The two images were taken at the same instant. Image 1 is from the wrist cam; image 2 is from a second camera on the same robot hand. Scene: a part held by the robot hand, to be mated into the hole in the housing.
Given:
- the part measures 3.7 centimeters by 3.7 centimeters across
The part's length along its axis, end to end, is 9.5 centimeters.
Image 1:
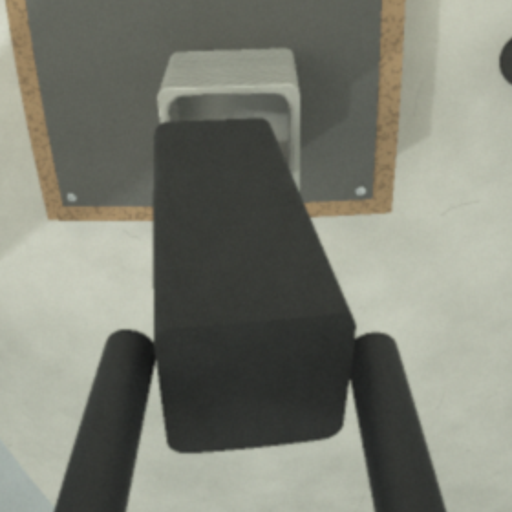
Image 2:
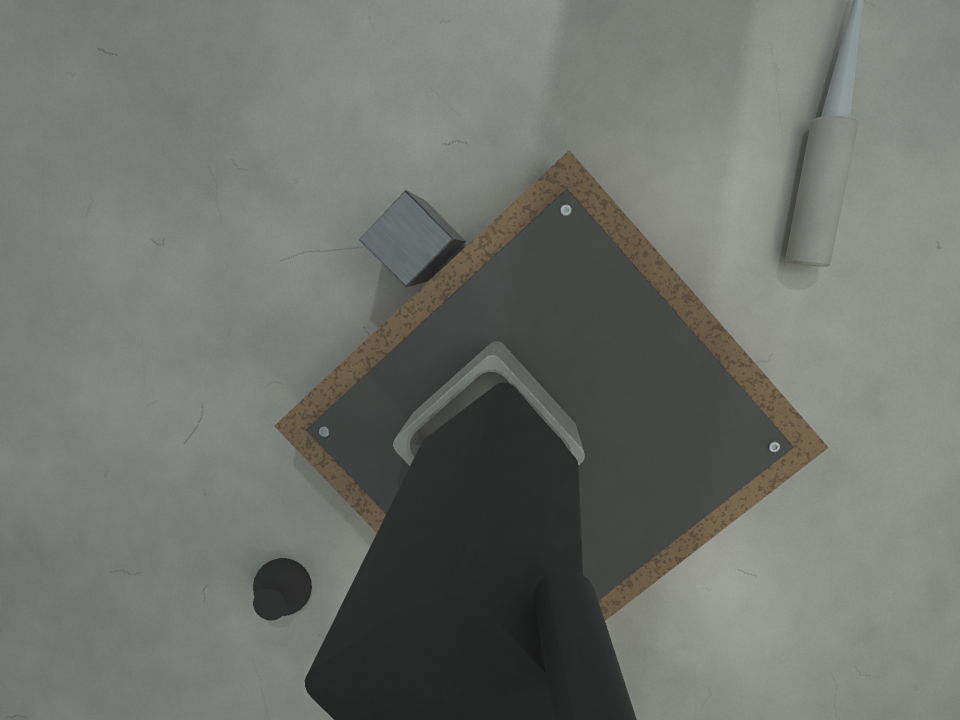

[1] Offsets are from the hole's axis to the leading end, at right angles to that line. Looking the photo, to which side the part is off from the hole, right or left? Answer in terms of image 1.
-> Left

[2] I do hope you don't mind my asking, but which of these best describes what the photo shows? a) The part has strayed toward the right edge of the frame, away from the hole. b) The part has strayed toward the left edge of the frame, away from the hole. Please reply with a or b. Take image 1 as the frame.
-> b

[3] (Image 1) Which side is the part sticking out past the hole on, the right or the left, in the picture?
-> left

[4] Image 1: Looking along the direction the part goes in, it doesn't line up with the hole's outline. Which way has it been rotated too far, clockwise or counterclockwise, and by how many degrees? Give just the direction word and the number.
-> clockwise 3

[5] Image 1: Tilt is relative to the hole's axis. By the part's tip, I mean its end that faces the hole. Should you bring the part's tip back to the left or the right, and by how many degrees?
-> The right, 7°

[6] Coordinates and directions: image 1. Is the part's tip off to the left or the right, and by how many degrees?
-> The left, 7°

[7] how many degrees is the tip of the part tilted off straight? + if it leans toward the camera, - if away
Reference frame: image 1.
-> -5°

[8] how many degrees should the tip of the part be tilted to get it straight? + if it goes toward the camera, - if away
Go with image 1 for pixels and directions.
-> +5°
